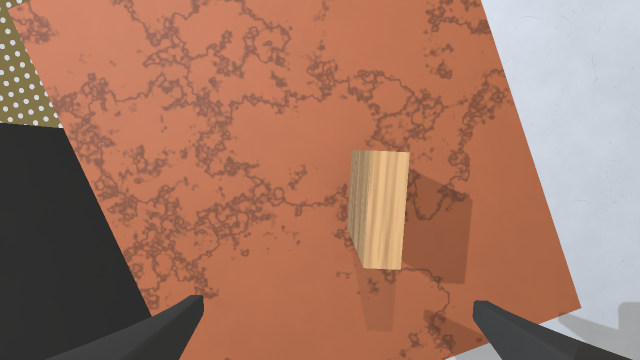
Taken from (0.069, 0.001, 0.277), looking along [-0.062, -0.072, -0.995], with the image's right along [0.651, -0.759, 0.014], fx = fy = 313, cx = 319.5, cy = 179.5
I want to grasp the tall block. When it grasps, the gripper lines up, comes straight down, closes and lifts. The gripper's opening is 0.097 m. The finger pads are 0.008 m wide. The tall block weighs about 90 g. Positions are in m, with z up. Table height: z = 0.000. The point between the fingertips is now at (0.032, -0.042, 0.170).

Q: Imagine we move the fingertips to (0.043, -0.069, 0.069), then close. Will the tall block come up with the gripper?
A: Yes.
